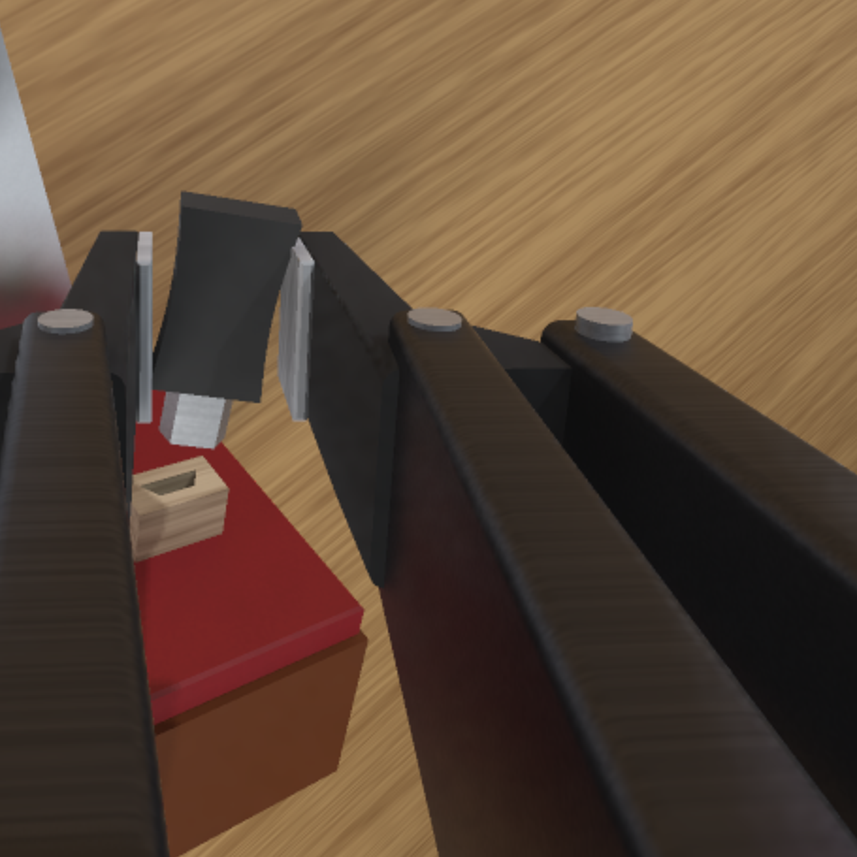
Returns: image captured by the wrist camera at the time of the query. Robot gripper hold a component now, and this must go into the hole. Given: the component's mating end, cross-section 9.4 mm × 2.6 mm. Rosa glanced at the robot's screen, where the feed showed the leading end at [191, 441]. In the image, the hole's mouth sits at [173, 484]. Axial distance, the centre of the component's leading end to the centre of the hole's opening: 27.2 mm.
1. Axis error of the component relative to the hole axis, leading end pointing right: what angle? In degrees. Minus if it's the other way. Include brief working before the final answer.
Leading end at [191, 441]
30 mm back along its center line: [233, 244]
If it were straight, that would be at [215, 245]
The difference has a component of 17.3 px right
At about 7.87 px/mm, that's 17.3 / 7.87 = 2.2 mm
Its tail end leans asin(2.2 / 30) = 4° that way, so its leading end points left
=> -4
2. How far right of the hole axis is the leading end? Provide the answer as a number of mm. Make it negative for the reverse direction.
2.1
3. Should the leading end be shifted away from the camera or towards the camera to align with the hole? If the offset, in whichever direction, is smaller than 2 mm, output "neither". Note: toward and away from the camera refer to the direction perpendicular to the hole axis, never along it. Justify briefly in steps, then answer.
Leading end at [191, 441], hole at [173, 484]
Gap along the axis ≈ 27.2 mm
Pushed straight in, it lands at [173, 589]
Its miss has a component of 103.7 px towards the camera
Scale that way ≈ 4.44 px/mm
Offset = 103.7 / 4.44 = 23.4 mm
=> Away
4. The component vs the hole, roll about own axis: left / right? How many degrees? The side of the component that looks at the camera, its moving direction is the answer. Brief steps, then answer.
Across its leading end, its midline runs from [159, 437] to [224, 444]
Matched to the hole, that would run from [162, 446] to [219, 435]
So it's rolled about 27° left
=> Left, 27 deg
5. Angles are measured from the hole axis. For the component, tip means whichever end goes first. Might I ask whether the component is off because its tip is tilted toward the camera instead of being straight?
Yes
